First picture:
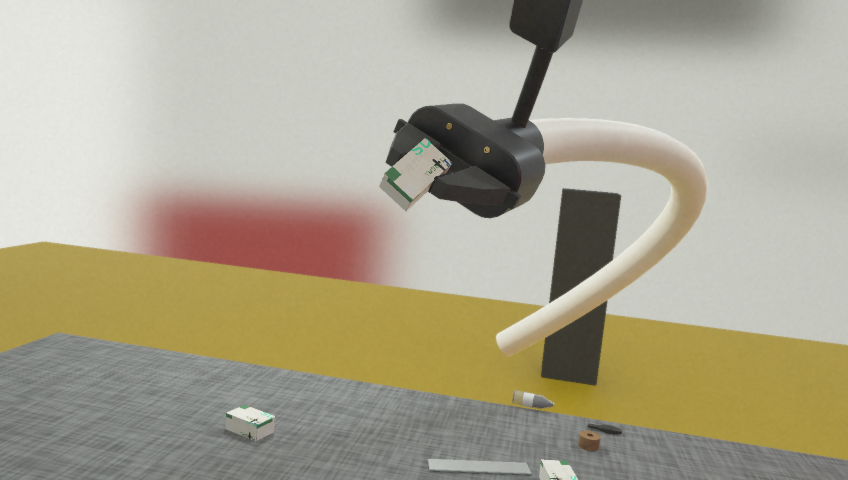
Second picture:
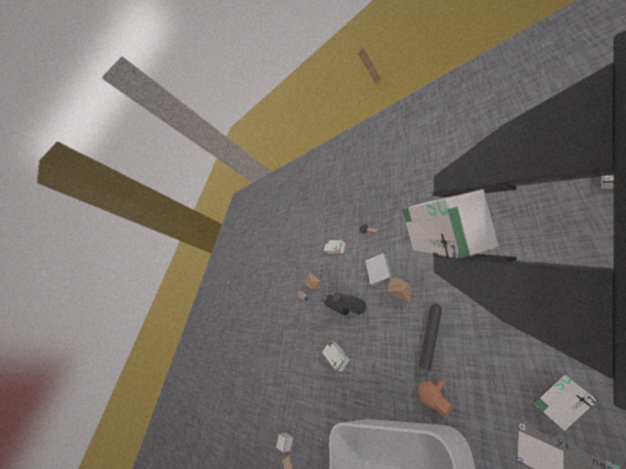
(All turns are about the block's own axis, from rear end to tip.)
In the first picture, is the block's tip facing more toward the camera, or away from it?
Toward

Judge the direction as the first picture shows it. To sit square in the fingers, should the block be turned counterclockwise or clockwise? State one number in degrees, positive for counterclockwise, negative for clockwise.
15

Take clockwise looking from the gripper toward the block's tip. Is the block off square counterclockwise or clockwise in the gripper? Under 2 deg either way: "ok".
Counterclockwise
